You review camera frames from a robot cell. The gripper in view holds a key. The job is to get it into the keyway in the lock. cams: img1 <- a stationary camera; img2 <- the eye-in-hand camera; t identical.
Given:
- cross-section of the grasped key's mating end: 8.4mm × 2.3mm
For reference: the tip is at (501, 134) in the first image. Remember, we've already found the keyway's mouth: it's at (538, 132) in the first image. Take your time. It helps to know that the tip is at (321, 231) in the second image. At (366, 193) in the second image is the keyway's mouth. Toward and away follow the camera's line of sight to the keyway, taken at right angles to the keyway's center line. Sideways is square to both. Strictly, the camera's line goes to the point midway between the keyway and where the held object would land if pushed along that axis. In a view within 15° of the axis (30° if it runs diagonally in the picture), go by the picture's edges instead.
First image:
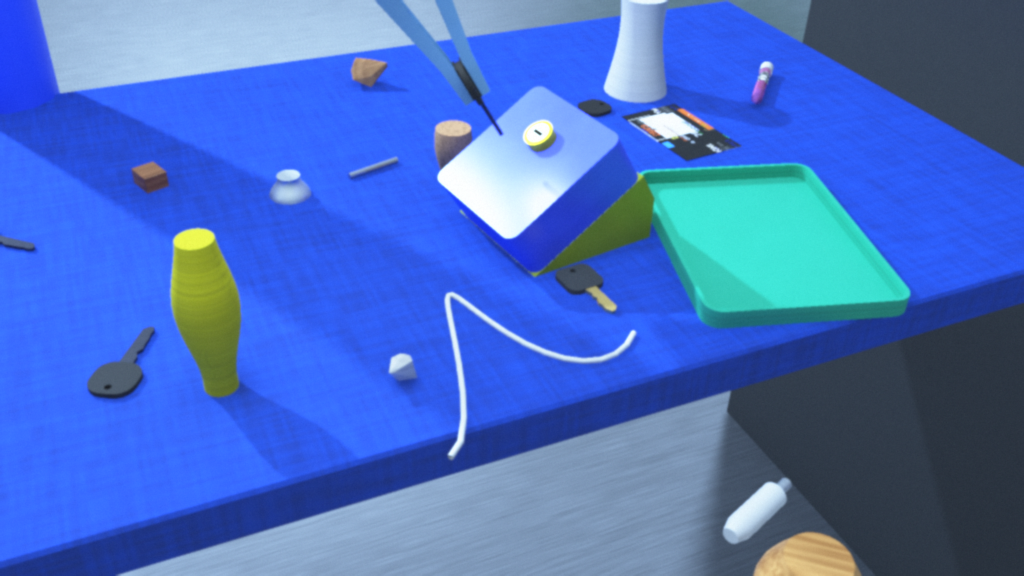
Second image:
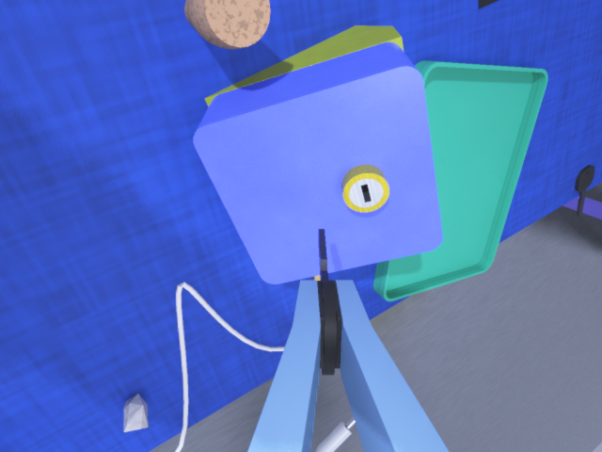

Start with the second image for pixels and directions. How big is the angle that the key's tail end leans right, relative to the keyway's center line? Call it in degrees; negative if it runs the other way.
0
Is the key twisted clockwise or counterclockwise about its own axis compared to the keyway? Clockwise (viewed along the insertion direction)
clockwise
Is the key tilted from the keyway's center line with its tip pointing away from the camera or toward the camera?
toward
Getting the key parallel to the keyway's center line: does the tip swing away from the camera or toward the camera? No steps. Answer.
away
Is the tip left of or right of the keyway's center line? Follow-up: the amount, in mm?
left, 20.1 mm
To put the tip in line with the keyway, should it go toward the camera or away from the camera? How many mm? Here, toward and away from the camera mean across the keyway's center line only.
toward, 2.4 mm
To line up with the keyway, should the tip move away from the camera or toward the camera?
toward
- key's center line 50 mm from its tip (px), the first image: (466, 78)
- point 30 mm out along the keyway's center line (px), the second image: (376, 237)
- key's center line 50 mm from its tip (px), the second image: (328, 338)
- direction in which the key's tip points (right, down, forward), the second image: [0.00, -0.62, 0.78]
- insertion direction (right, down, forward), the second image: [0.00, -0.60, 0.80]
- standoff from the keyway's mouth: 18.9 mm
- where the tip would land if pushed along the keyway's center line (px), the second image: (320, 204)
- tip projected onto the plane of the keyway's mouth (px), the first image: (514, 153)
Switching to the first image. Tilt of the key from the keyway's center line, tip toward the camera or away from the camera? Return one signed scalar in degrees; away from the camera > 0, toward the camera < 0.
2
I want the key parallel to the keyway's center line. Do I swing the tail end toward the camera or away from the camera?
away
